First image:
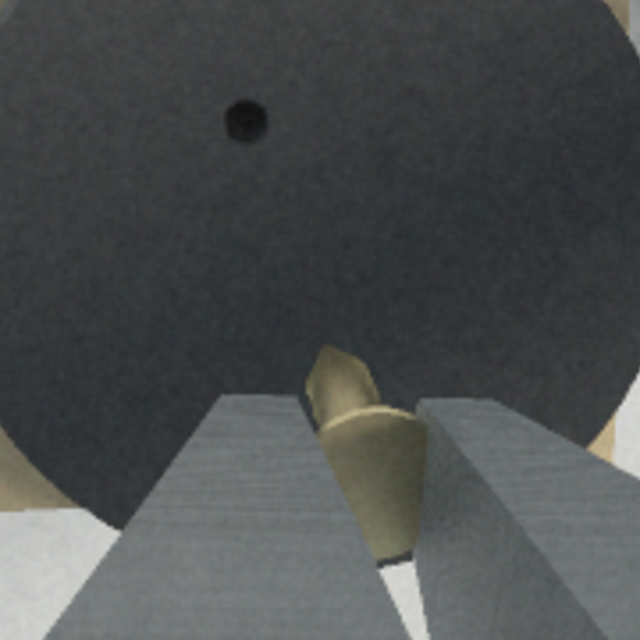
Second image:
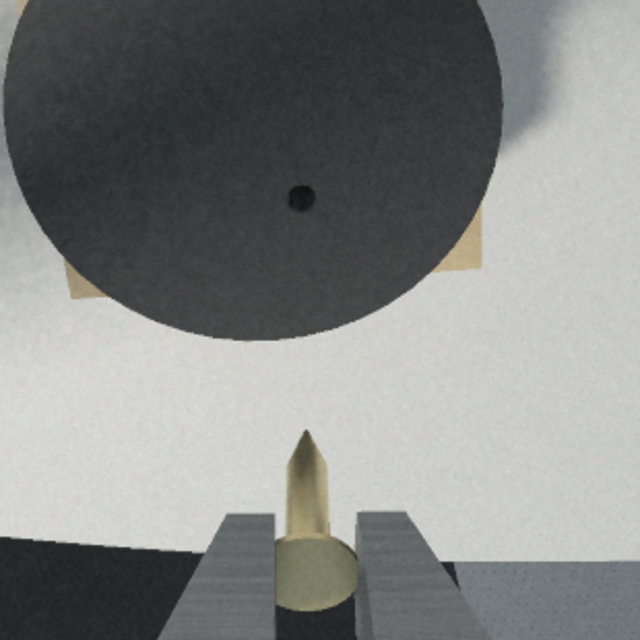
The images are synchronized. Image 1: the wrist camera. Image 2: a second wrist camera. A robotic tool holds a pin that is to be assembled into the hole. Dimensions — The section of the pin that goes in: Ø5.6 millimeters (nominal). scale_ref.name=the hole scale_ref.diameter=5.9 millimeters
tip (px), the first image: (326, 348)
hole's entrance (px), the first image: (246, 122)
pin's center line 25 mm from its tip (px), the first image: (368, 467)
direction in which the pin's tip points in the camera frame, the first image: [0.08, -0.44, 0.89]
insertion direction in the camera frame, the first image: [0.10, -0.45, 0.89]
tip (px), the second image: (306, 432)
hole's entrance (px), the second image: (301, 198)
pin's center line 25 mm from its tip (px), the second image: (307, 555)
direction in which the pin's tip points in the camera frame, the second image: [0.04, -0.46, 0.89]
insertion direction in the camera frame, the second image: [0.03, -0.46, 0.89]
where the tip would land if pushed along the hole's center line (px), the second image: (296, 198)
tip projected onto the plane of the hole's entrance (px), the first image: (254, 123)

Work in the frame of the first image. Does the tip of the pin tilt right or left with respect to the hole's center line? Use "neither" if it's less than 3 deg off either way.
neither

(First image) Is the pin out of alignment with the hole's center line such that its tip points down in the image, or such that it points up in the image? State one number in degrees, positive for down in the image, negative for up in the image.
0

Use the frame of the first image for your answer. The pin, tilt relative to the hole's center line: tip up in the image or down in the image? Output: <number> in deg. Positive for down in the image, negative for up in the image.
0

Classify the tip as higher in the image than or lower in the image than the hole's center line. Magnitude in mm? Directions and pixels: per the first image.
lower, 0.1 mm
